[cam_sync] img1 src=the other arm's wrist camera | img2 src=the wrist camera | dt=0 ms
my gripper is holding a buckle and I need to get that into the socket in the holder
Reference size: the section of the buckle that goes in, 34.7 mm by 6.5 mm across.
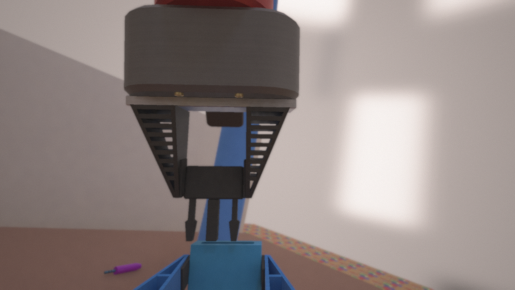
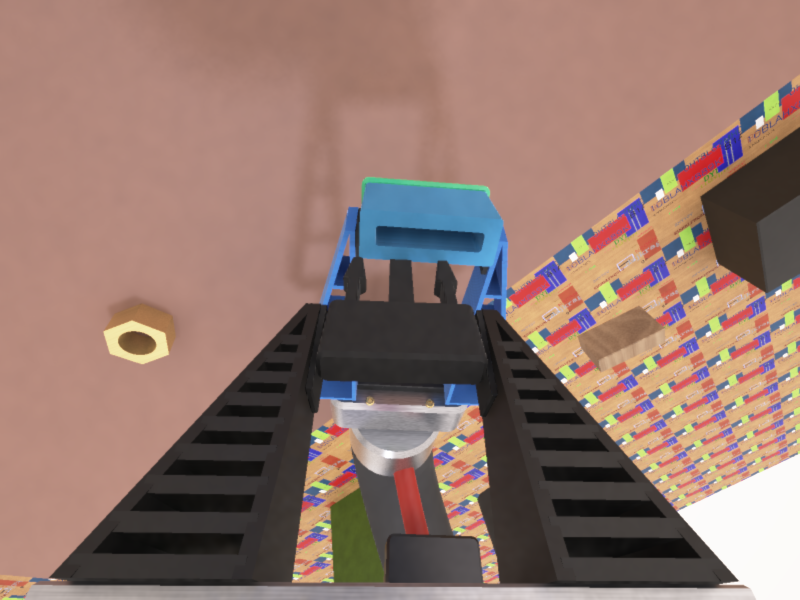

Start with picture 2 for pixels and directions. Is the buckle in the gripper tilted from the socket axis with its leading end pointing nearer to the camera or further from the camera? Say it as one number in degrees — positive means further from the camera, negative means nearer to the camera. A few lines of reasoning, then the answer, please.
Leading end at [400, 267]
30 mm back along its center line: [401, 324]
If it were straight, that would be at [401, 324]
The difference has a component of 0.0 px further from the camera
At about 2.97 px/mm, that's 0.0 / 2.97 = 0.0 mm
Its tail end leans asin(0.0 / 30) = 0° that way
Final answer: 0
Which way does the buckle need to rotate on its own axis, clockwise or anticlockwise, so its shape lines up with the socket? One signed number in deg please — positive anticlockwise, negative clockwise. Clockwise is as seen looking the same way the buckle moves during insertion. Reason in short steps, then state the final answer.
Across its leading end, its midline runs from [352, 265] to [446, 269]
Matched to the socket, that would run from [352, 264] to [446, 270]
So it's rolled about 2° anticlockwise
Final answer: -2
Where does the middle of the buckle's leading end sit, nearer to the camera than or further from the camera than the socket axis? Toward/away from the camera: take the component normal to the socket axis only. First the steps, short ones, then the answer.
Picture 2: leading end at [400, 267], socket at [429, 239]
Picture 1: leading end at [211, 240], socket at [227, 242]
Let g be the gap along the axis, d the offset away from picture 2's camera, and s the offset to the right in picture 2
s ≈ -10.5 mm
In picture 2 it looks 7.2 mm out along the axis: 0.44 g + 0.89 d + 0.09 s = 7.2
In picture 1 it looks 1.4 mm out along the axis: 0.99 g - 0.16 d + 0.01 s = 1.4
Solving: g = 2.8 mm, d = 7.8 mm
Final answer: Further
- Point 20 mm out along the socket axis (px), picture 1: [229, 211]
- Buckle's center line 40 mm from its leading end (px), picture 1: [215, 177]
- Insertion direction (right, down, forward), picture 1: [-0.01, 0.97, -0.24]
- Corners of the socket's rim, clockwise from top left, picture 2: [375, 225], [485, 233], [481, 252], [374, 245]
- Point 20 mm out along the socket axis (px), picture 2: [435, 270]
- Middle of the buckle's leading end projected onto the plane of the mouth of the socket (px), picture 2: [399, 263]
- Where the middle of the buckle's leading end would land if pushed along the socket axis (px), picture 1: [211, 245]
